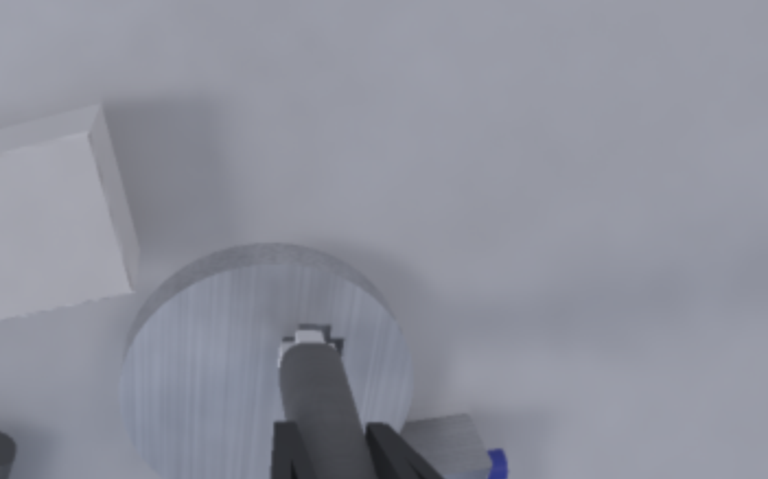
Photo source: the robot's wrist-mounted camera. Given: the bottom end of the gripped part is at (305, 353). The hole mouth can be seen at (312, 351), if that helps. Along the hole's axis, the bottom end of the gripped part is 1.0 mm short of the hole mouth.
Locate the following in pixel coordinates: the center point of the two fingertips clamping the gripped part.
(329, 437)
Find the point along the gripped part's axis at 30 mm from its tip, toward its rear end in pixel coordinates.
(325, 438)
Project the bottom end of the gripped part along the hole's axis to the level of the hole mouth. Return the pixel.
(305, 350)
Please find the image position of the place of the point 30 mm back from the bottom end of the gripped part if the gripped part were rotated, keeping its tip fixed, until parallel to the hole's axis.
(325, 438)
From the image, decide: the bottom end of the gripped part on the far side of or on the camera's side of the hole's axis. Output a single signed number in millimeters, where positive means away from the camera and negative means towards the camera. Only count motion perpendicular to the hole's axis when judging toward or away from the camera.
-1
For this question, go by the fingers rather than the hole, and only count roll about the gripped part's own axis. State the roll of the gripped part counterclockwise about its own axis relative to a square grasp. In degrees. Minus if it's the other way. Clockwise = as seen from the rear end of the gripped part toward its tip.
0.0
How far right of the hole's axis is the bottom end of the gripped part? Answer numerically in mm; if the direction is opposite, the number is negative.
-1
